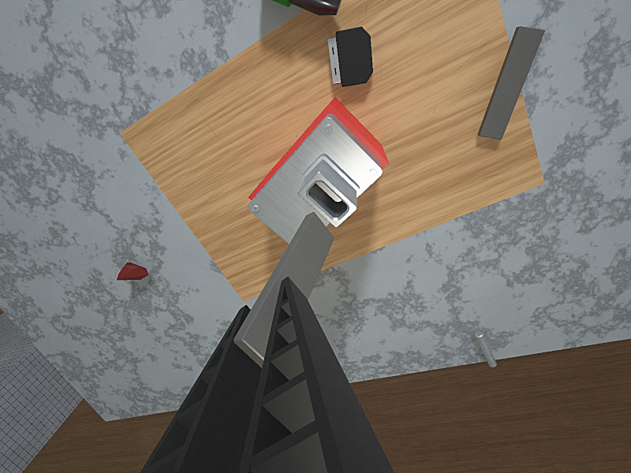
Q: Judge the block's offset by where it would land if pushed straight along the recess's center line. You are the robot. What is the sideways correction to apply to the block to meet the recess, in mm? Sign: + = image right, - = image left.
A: +1.1 mm
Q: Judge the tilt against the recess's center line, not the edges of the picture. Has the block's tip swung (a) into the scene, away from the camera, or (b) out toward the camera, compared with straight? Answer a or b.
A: b
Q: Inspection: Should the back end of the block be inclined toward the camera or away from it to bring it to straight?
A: The back end should be inclined 14° toward the camera.
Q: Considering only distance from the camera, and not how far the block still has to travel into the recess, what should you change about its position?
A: Move it closer to the camera
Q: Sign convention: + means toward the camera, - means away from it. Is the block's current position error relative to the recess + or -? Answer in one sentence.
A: The error is -.
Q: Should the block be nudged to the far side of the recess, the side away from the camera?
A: No
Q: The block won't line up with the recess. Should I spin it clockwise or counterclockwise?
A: Spin it 12° counterclockwise.
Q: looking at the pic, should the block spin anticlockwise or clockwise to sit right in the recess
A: anticlockwise
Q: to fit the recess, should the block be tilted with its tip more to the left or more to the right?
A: left
